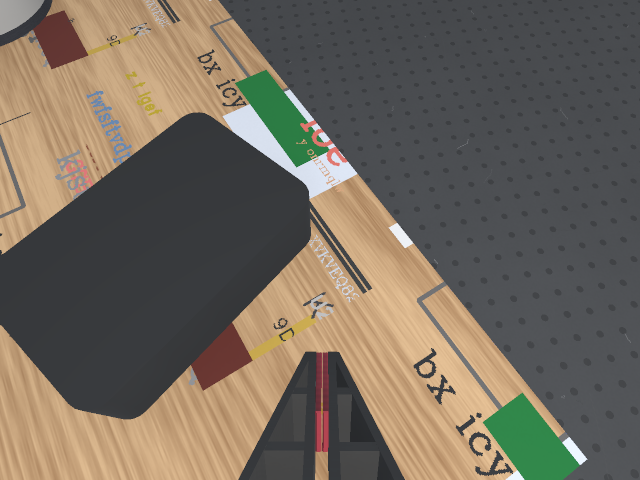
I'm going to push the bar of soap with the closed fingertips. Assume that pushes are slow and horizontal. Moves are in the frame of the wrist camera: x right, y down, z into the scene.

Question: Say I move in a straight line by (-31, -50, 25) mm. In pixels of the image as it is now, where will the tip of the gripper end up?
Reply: (235, 210)

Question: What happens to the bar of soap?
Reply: It slides, and turns counterclockwise by about 25° (seen from above).
